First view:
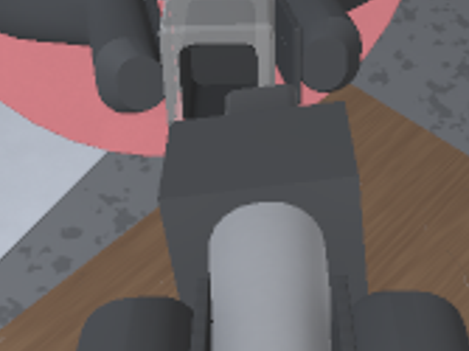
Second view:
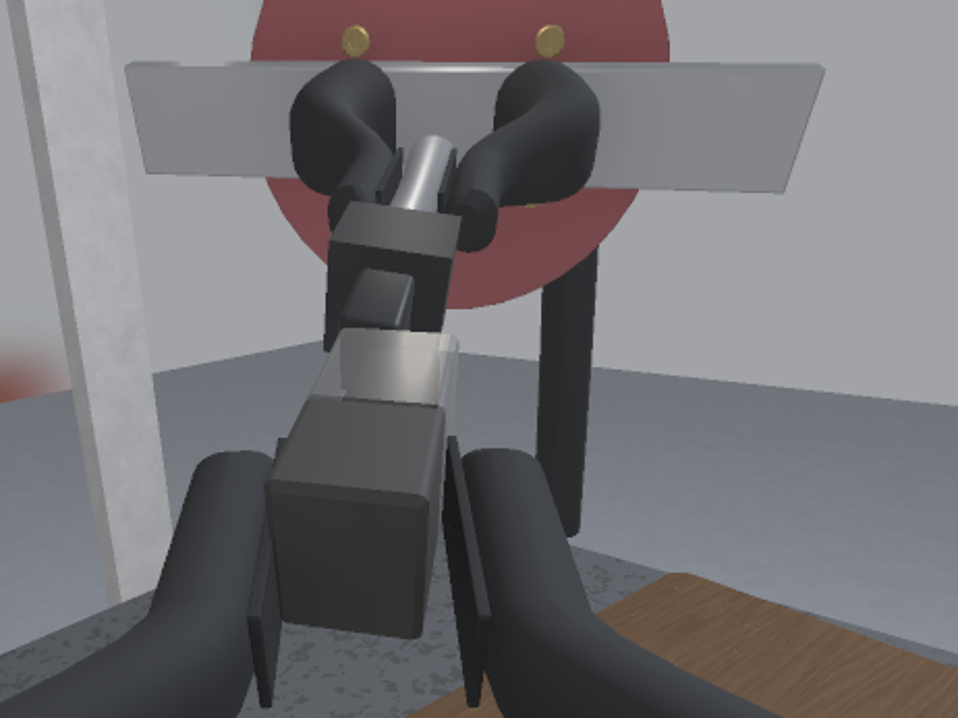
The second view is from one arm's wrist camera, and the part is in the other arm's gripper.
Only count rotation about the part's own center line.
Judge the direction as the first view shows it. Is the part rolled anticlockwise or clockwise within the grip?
anticlockwise
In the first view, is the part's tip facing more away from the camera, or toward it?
away
